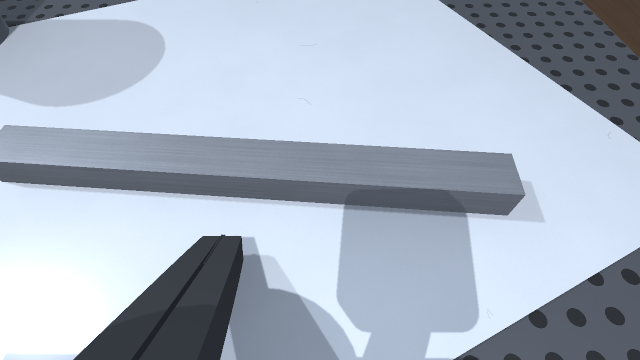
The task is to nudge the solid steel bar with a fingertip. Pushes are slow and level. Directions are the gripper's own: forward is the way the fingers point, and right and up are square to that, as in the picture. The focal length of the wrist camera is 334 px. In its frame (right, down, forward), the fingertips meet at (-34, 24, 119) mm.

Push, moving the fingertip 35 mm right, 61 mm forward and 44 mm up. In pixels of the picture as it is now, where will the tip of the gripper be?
(323, 104)

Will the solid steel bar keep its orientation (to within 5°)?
No.
